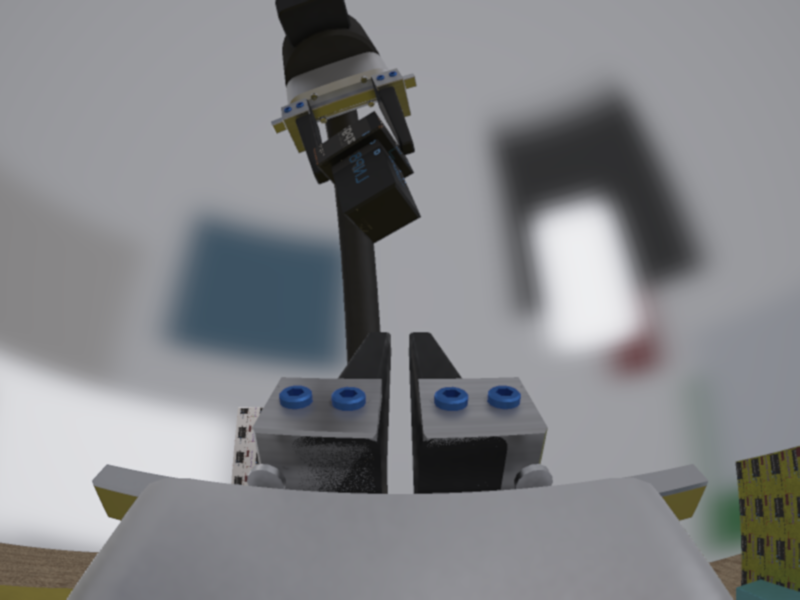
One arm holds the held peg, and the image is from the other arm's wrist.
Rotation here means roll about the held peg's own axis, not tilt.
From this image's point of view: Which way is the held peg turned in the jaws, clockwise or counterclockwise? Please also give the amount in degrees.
Counterclockwise, 16 degrees
